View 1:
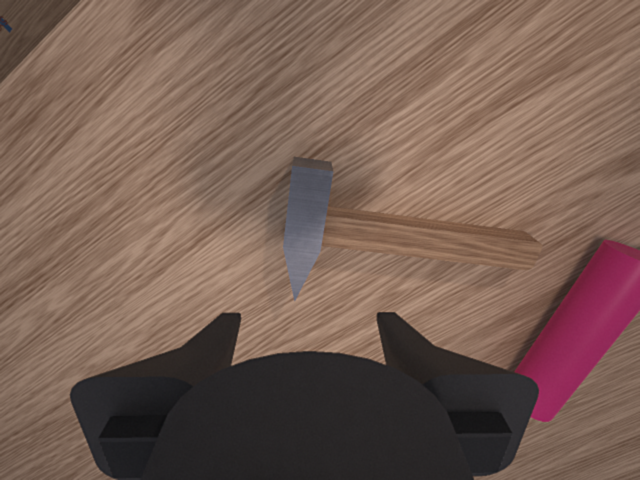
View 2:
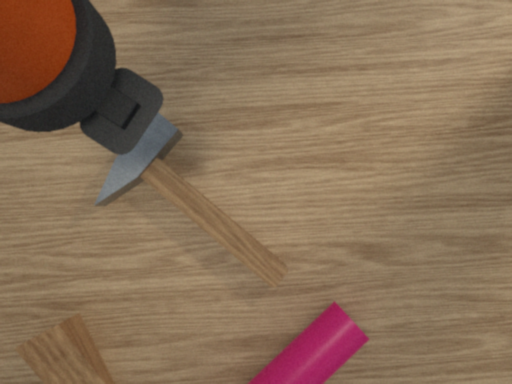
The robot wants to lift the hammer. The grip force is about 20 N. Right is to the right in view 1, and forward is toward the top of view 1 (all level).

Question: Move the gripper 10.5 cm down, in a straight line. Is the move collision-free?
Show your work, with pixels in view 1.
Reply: Path of the gripper's tip: [309, 316] to [309, 206]
Height above the table: 13.8 cm to 3.4 cm
Nothing is in the way.
Answer: Yes.

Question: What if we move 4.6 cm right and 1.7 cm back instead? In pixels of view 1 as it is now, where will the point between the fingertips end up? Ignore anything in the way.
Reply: [439, 353]

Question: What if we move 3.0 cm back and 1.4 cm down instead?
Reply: [310, 353]

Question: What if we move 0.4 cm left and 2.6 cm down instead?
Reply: [299, 276]

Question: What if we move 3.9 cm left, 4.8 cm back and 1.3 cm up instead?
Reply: [202, 450]
